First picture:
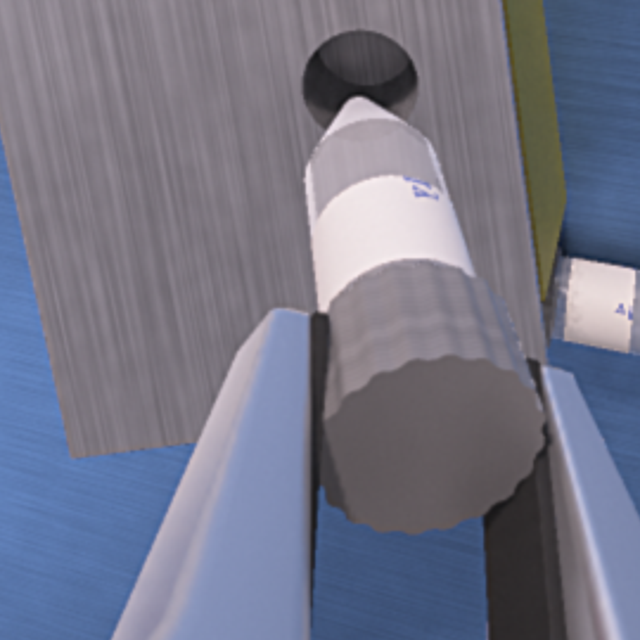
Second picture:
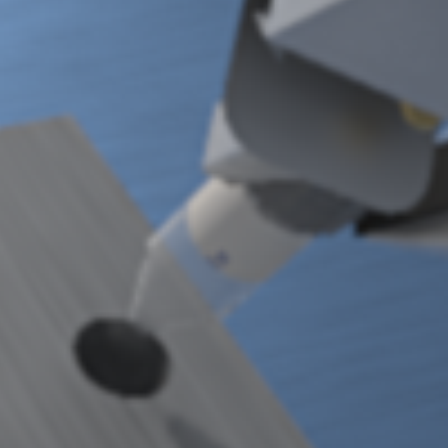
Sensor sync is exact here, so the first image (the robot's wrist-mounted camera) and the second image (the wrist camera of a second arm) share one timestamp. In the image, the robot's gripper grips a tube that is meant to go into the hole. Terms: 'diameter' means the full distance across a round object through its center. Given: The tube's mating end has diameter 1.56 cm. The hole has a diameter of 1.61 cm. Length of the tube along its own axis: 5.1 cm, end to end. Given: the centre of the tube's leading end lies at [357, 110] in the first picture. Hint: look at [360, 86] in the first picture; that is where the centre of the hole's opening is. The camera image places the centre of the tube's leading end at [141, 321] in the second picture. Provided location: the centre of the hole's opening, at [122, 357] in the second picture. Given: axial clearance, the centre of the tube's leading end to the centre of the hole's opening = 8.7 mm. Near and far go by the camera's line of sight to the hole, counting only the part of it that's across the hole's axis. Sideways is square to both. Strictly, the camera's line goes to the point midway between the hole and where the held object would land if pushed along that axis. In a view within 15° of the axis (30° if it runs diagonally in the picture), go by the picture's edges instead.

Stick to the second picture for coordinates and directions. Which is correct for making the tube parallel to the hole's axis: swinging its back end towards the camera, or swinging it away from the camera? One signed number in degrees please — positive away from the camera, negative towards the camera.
1
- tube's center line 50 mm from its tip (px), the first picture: [429, 438]
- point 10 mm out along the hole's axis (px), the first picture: [357, 113]
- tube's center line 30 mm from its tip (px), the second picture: [254, 215]
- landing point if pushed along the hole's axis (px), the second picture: [123, 357]
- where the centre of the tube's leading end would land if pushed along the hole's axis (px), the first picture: [360, 86]
